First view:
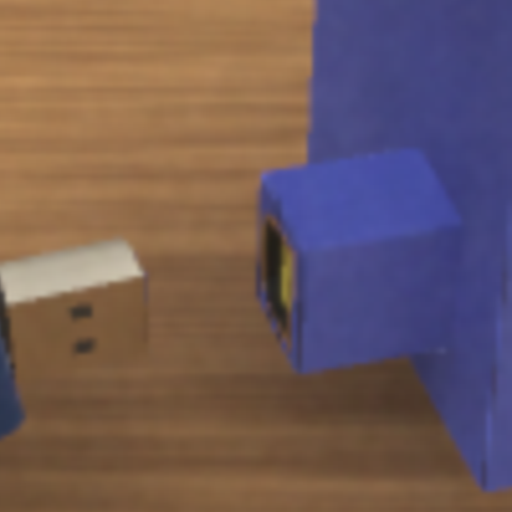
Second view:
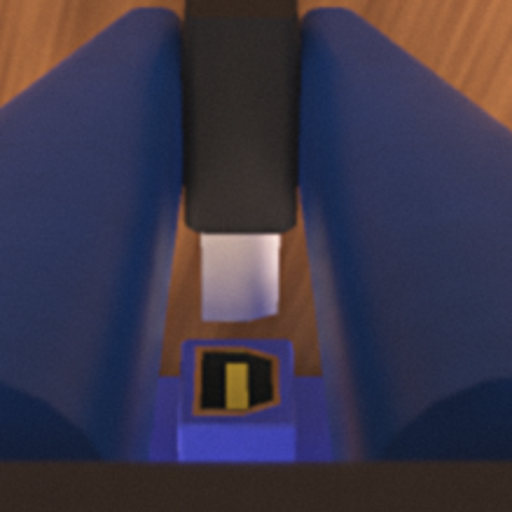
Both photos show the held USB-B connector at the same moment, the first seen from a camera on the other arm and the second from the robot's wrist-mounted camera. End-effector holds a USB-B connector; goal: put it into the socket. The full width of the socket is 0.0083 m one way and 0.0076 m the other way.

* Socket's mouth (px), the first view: (277, 274)
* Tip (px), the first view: (136, 289)
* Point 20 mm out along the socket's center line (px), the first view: (49, 312)
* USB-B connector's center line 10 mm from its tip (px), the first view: (21, 314)
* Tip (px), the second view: (240, 296)
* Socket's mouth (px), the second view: (236, 380)
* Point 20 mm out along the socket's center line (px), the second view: (236, 233)
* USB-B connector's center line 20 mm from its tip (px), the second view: (240, 126)
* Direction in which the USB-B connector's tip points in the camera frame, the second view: [0.00, 0.87, 0.50]
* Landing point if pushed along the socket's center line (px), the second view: (240, 384)
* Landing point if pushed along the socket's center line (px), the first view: (276, 266)
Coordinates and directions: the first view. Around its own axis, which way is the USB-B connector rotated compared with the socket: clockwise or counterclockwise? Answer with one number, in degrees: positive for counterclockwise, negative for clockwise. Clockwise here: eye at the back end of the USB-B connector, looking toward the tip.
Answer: 0
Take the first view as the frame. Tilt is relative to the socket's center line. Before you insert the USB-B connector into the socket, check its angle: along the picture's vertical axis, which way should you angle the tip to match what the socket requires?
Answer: Down
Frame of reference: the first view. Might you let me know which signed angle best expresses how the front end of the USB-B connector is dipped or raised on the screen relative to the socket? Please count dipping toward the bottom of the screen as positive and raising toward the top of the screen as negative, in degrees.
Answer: -3°
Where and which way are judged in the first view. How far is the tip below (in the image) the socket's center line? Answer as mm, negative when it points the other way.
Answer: -0.7
